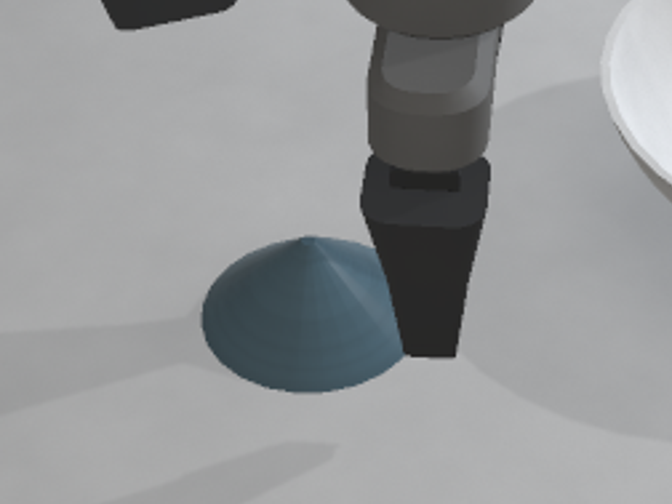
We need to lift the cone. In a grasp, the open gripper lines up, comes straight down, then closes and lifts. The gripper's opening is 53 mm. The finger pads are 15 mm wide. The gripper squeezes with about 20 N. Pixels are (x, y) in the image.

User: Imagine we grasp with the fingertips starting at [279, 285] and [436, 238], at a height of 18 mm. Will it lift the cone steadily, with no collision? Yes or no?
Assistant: No
